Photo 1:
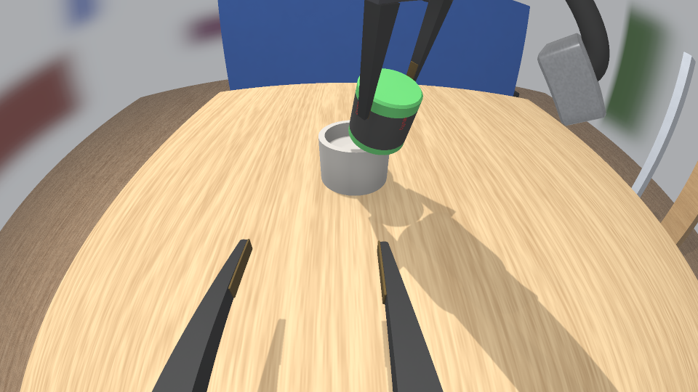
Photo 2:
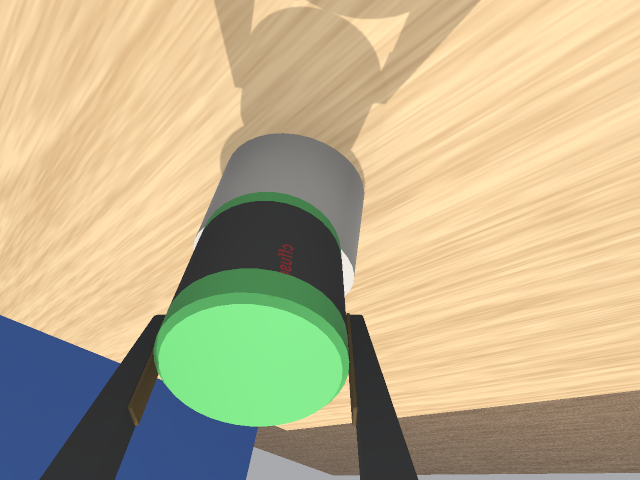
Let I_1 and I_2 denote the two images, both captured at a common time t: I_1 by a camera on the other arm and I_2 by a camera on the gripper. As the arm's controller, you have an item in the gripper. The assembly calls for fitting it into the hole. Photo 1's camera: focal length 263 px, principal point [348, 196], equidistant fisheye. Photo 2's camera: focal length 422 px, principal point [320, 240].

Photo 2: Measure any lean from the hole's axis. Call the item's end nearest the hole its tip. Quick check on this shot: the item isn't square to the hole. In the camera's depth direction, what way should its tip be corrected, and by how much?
Toward the camera, 20°
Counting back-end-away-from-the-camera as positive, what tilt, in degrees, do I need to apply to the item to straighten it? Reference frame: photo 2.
20 degrees
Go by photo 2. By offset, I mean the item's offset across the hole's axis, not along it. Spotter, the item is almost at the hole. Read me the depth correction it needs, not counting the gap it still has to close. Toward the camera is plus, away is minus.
-34.3 mm
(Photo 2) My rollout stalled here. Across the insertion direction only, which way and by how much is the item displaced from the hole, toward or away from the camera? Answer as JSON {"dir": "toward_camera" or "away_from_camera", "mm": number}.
{"dir": "toward_camera", "mm": 34.3}
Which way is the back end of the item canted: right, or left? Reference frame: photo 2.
It's canted right.
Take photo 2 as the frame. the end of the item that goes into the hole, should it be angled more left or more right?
right
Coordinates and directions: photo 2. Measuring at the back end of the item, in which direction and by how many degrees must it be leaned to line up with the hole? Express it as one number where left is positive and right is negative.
+4°
